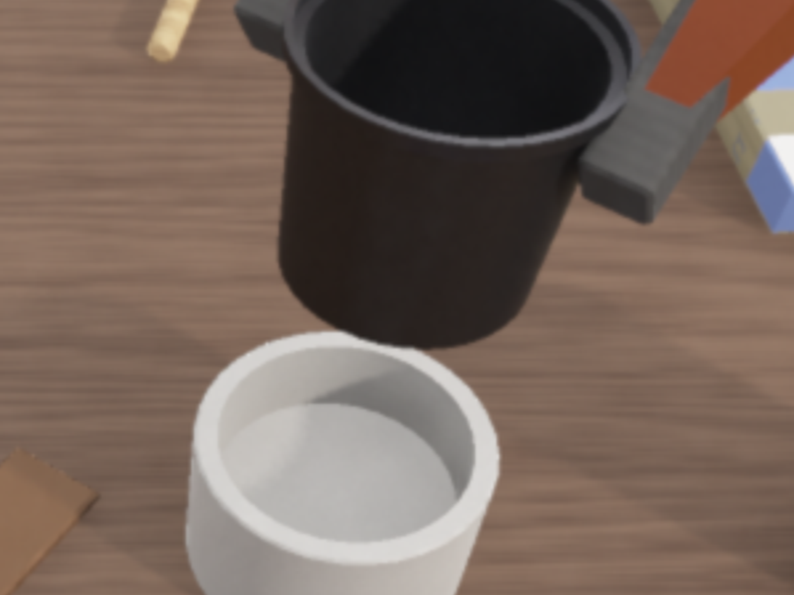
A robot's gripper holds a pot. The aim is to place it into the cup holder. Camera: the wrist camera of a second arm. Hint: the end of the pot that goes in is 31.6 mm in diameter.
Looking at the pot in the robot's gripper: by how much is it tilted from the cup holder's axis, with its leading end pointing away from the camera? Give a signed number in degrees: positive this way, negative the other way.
-2

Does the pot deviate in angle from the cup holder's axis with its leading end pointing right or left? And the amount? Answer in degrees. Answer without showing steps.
1 deg left

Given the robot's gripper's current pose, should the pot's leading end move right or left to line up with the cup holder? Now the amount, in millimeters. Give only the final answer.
2.2 mm left

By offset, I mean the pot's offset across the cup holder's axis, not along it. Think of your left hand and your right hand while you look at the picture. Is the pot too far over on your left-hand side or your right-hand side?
It's too far over on the right-hand side.

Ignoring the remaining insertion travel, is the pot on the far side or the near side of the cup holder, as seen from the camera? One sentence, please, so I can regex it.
It is on the far side.

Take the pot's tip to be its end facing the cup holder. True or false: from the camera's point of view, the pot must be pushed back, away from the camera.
False

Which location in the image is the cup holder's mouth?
(345, 439)

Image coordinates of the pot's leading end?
(403, 260)

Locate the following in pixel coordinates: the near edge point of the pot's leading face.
(385, 346)

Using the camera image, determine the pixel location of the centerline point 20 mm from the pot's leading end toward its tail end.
(438, 123)

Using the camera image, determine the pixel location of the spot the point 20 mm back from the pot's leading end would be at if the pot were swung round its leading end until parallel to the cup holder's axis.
(434, 126)

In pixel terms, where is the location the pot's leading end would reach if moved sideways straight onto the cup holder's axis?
(377, 293)

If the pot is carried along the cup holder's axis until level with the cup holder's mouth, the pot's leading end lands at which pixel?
(369, 408)
